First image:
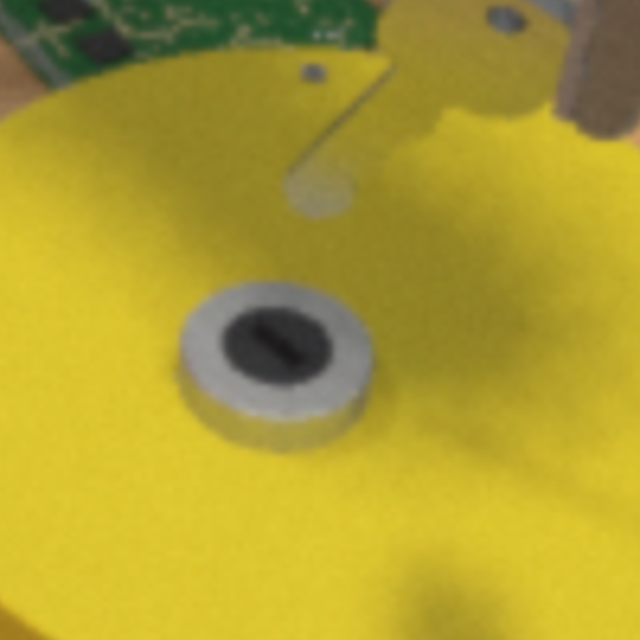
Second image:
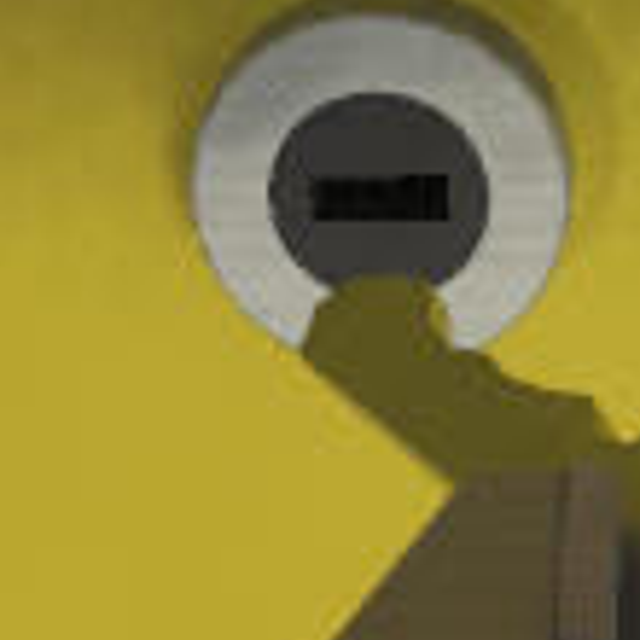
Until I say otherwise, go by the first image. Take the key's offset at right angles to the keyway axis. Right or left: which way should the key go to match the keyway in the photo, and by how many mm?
Left, 0.9 mm
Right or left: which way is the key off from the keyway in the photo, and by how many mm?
Right, 0.9 mm
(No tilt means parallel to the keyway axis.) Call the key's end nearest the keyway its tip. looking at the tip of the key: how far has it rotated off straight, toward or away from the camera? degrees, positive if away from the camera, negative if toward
+20°
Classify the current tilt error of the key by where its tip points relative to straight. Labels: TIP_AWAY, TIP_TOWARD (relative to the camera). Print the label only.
TIP_AWAY
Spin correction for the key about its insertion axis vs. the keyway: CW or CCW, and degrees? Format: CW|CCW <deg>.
CW 30
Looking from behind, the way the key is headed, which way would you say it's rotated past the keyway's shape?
Counterclockwise.
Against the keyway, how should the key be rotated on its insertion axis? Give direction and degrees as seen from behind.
Clockwise 30°
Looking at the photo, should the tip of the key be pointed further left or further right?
It should be pointed further right.
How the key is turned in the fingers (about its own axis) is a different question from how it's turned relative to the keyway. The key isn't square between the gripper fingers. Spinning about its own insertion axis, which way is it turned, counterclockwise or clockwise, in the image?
counterclockwise
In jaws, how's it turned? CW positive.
-30°
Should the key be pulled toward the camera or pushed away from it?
pulled
